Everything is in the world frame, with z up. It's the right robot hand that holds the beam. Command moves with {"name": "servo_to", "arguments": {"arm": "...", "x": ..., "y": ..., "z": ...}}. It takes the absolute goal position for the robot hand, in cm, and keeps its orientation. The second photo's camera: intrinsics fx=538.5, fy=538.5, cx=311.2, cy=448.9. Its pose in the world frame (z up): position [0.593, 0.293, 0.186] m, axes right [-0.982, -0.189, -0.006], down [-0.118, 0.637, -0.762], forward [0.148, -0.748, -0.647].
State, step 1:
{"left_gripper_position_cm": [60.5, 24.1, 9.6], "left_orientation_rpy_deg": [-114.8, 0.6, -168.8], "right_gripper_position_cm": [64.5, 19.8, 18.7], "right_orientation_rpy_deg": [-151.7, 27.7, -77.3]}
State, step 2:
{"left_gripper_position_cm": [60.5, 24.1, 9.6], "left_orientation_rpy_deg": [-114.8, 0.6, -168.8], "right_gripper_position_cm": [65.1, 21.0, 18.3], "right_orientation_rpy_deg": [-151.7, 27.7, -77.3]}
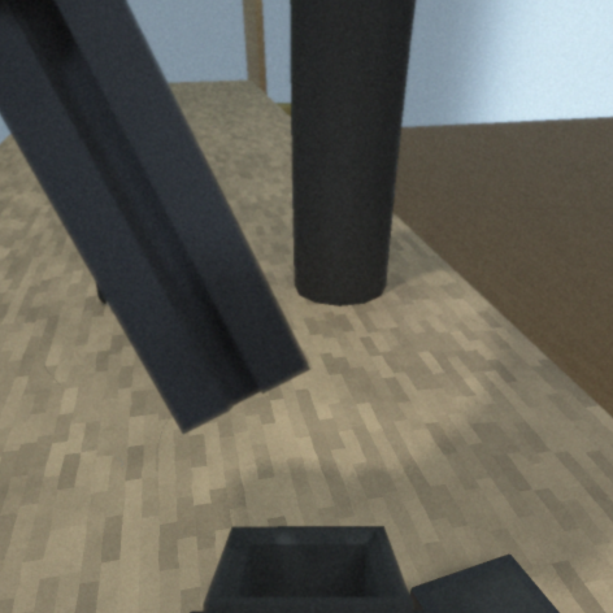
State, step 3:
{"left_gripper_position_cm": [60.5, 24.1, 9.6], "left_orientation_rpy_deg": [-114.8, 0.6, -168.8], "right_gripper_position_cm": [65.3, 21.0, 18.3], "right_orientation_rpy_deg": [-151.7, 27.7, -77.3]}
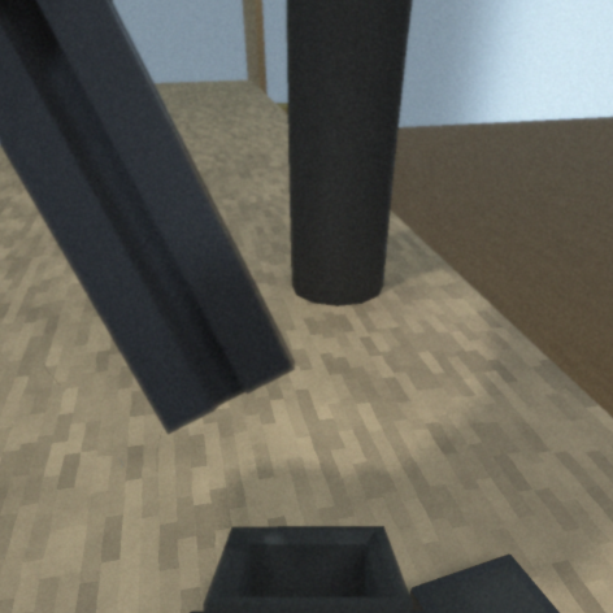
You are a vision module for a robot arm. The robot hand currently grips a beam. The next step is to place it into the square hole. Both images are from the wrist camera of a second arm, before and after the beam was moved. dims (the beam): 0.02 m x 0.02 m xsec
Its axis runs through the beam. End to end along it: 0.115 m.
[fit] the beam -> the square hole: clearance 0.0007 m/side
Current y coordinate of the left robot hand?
24.1 cm
